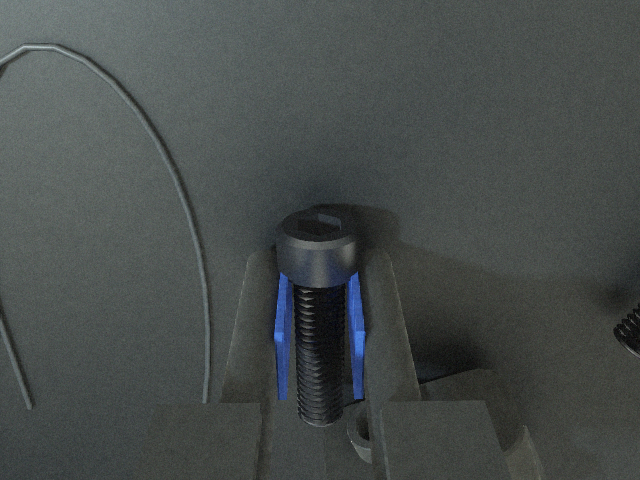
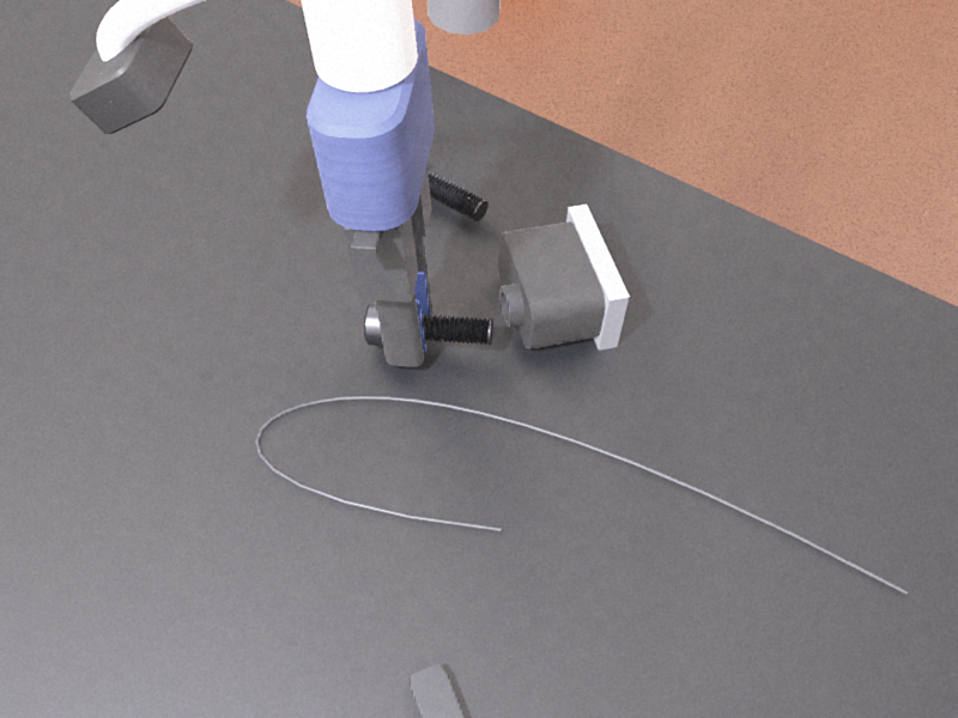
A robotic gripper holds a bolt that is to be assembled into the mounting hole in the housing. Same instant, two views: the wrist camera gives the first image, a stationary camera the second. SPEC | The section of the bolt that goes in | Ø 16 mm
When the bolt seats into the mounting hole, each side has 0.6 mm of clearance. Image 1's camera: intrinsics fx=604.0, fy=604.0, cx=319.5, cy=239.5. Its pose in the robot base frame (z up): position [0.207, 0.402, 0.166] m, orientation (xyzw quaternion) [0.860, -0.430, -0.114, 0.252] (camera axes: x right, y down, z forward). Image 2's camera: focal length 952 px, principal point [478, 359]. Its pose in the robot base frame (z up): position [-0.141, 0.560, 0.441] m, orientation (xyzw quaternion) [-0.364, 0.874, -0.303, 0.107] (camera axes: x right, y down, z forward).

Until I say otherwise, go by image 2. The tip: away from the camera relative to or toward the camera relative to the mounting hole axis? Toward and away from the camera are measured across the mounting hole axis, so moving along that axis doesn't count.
Toward

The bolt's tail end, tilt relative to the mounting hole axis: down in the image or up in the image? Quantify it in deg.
Up, 14 degrees

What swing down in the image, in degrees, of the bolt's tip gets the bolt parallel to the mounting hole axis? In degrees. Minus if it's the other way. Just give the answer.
-14

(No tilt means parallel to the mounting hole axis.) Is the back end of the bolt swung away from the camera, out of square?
Yes

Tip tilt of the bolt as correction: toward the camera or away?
As correction, the tip should be tilted 17° away from the camera.
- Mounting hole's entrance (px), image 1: [378, 420]
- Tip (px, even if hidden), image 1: [320, 411]
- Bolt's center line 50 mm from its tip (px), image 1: [319, 287]
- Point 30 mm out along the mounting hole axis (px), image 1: [348, 361]
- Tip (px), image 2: [491, 332]
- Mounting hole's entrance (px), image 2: [504, 306]
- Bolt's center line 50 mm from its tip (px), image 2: [404, 326]
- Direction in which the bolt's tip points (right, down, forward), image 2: [0.99, 0.07, -0.11]
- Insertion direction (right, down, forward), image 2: [0.97, -0.18, 0.18]
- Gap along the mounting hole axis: 12.2 mm
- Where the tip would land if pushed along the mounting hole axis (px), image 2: [512, 328]
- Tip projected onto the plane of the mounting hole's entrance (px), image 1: [333, 433]
